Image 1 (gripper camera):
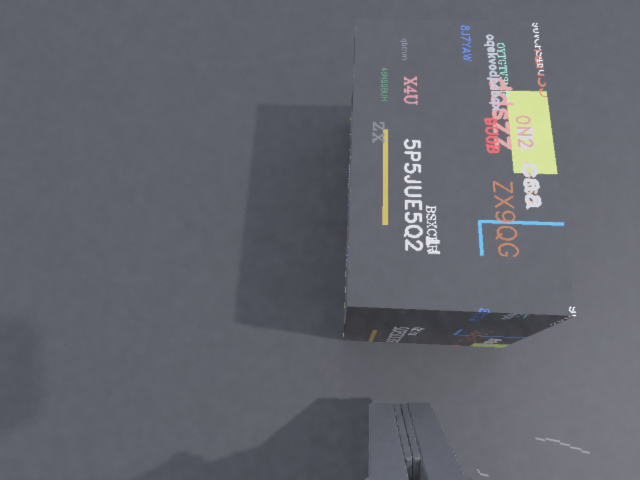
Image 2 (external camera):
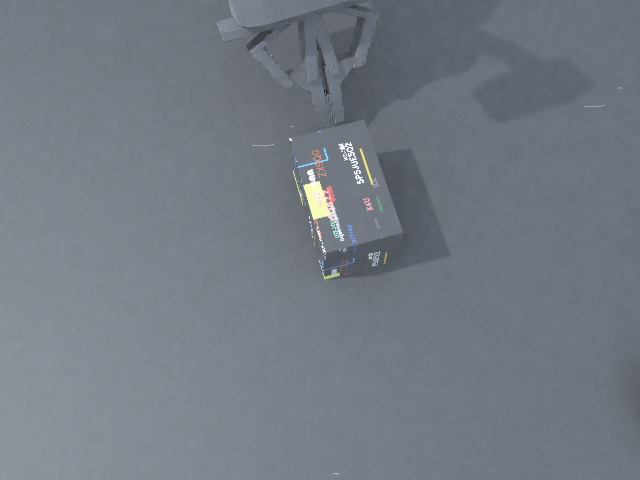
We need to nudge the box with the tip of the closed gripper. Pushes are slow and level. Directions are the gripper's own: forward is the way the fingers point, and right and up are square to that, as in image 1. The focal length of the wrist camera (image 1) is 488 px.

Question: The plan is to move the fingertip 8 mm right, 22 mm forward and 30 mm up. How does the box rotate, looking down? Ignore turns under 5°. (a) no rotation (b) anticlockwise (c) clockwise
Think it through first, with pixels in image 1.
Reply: The push goes from (399, 421) to (419, 271).
In image 1, it goes mostly up.
The center of mass is at (433, 192). Projected to the push's height, it's at (429, 202).
The push's line passes through the center of mass.
Pushing up, through the center of mass, slides it with almost no turn.
Answer: a

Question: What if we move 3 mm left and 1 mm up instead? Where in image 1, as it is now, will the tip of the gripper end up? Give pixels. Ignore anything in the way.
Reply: (386, 417)

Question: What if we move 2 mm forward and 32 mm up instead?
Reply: (400, 293)

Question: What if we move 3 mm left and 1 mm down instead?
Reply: (385, 424)
